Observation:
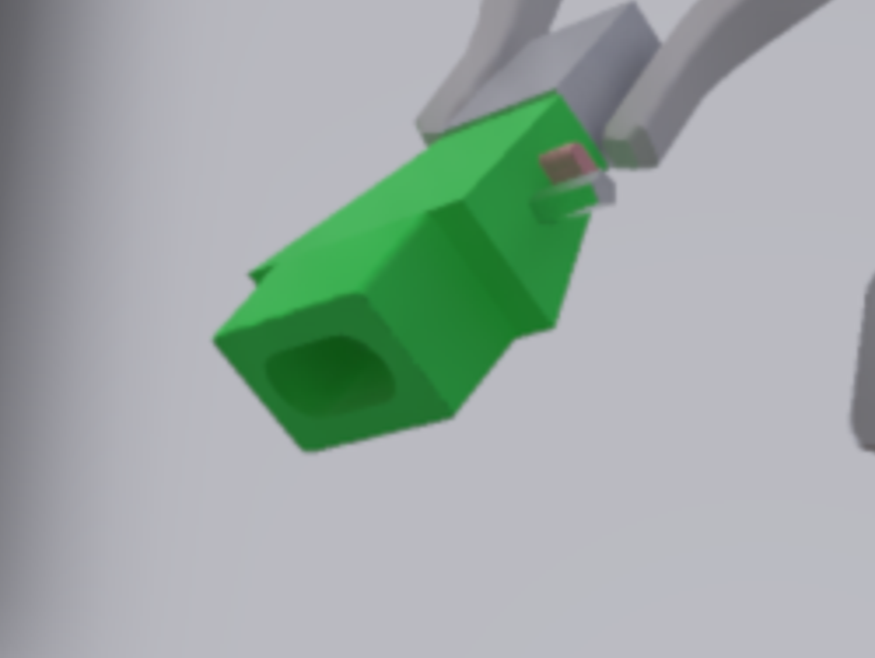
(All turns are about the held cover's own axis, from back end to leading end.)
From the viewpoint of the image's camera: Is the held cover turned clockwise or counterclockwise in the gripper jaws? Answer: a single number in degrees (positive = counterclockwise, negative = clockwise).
18

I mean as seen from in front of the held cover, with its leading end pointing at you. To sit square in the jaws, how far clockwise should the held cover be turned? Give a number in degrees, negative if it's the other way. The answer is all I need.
18

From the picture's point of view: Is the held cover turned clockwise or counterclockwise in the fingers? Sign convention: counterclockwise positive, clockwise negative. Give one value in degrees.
18

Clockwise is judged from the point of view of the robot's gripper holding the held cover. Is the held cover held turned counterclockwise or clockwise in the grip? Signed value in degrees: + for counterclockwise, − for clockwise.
-18
